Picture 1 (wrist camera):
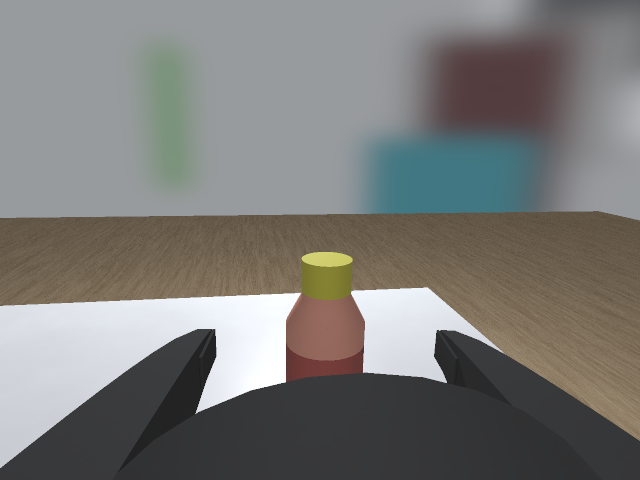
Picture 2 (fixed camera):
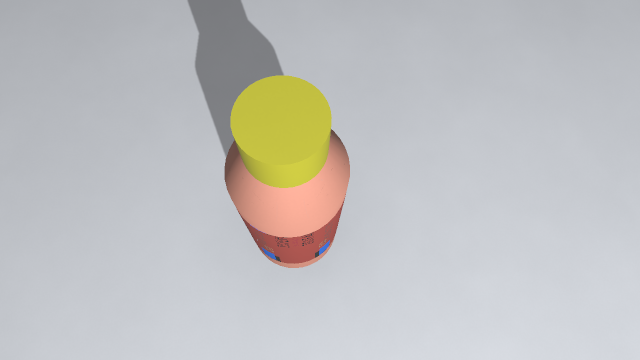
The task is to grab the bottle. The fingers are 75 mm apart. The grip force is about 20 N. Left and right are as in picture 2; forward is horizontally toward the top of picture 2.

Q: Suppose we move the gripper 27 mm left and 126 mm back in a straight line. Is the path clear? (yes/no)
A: no
